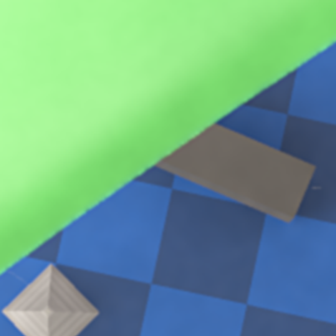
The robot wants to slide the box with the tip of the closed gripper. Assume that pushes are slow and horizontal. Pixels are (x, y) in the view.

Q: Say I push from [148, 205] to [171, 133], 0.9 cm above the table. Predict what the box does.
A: It slides, and turns clockwise by about 30° (seen from above).

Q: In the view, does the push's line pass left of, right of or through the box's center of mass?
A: Left of it
